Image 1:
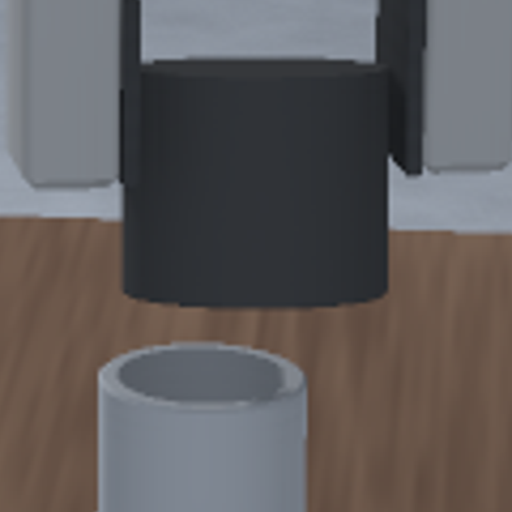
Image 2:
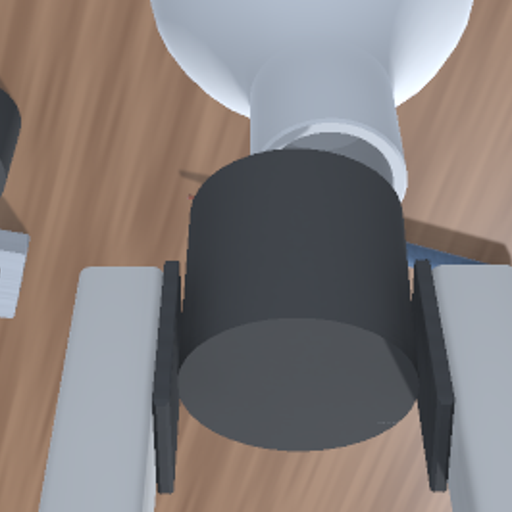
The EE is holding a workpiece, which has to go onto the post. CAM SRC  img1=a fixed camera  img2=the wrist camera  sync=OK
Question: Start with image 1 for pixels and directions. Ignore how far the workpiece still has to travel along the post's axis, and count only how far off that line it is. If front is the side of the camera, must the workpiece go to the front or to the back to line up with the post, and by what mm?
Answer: To the back, 1.7 mm.
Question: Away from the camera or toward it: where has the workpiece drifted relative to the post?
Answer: Toward it
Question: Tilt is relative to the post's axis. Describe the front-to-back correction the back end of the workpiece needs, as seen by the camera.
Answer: Leaning toward the camera
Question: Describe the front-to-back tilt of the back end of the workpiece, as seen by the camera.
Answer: Leaning away from the camera
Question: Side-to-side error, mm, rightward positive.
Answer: 4.7 mm
